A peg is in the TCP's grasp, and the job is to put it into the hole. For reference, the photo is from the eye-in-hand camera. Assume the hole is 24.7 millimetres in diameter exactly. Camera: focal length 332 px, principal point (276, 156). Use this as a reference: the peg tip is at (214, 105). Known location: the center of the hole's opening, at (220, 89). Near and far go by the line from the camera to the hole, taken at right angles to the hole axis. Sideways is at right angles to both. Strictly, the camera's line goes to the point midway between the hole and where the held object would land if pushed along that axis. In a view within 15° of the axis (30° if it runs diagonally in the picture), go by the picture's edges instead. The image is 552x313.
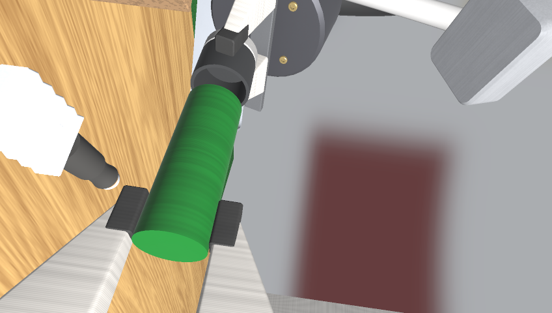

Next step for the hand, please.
It's lined up and straight, so guide it straight in.
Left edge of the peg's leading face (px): (188, 96)
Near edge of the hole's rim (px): (226, 69)
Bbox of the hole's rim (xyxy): [193, 67, 246, 108]
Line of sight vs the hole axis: 43°
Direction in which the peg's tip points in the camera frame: [0.10, -0.78, 0.62]
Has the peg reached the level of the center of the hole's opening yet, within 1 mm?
No
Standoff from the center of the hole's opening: 11.3 mm
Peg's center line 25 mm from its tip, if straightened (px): (201, 148)
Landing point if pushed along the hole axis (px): (220, 89)
